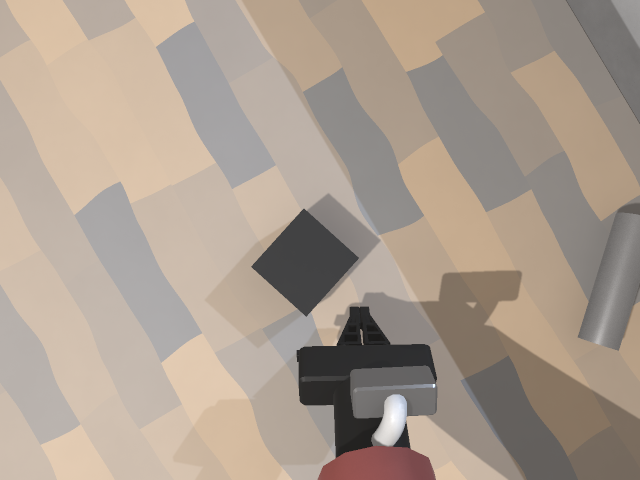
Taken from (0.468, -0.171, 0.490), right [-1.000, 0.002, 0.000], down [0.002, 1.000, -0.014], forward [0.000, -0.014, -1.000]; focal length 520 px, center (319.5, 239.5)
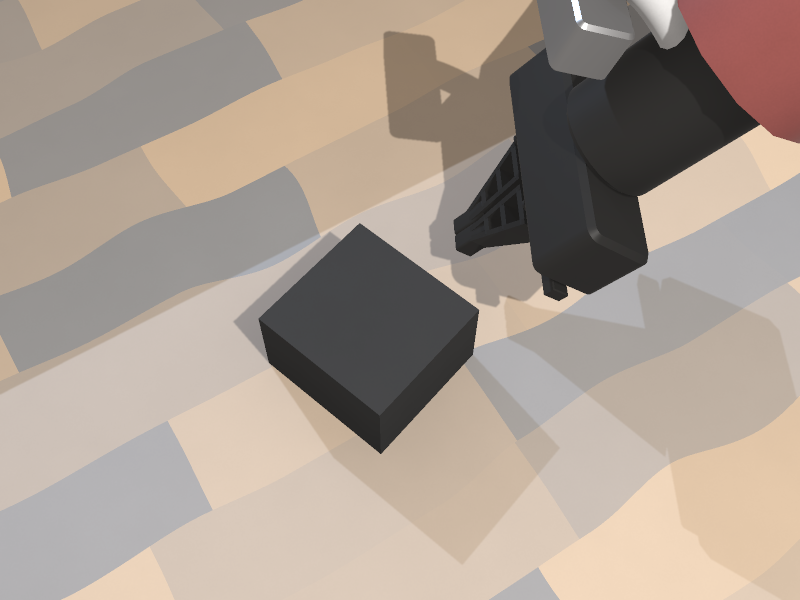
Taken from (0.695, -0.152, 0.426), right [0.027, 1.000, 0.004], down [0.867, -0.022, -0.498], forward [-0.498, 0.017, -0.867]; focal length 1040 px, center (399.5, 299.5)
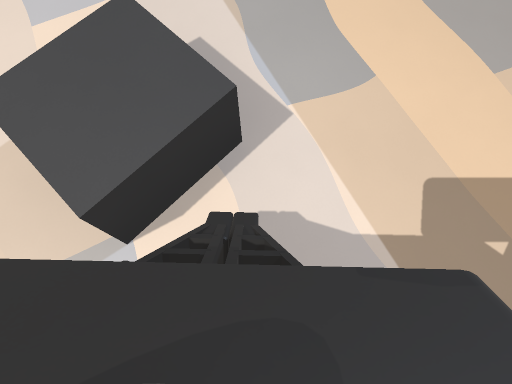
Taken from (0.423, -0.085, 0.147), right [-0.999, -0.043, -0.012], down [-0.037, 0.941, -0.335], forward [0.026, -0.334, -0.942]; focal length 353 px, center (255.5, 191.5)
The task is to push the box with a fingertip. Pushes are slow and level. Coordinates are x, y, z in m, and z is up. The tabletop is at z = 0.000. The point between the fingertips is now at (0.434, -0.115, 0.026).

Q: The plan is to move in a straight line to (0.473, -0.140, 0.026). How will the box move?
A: It slides, and turns clockwise by about 15° (seen from above).

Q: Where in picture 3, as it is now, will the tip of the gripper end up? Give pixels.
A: (133, 156)

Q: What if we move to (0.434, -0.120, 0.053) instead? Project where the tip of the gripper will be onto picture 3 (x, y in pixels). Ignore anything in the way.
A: (228, 184)

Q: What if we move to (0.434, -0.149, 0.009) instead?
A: (241, 156)
